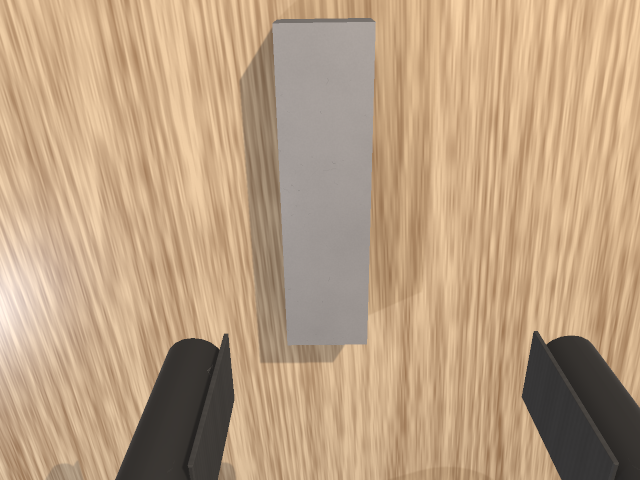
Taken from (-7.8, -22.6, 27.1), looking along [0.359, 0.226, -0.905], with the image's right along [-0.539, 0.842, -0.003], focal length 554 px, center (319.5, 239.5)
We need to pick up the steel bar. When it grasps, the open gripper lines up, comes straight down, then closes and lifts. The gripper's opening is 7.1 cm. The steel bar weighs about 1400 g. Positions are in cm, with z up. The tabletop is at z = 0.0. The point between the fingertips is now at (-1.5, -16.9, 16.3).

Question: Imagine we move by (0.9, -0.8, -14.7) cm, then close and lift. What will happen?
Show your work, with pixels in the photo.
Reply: Open fingertips: (252, 180) and (399, 179)
Their height above the table: 1.6 cm
Way in: clear.
The fingers overlap it by 1.0 cm from their tips.
Width at the pads: 4.2 cm
Once gripped, the pads press on it head-on.
Weight: about 1400 g
Center of mass: (325, 195), 0.9 cm horizontally from the middle of where it's gripped
The pads can hold that.
Answer: It's held firmly, and lifts cleanly.

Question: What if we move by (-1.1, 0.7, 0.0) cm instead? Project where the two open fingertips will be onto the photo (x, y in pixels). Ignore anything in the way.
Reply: (282, 347) and (583, 345)

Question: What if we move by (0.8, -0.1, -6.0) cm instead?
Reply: (244, 270) and (451, 269)
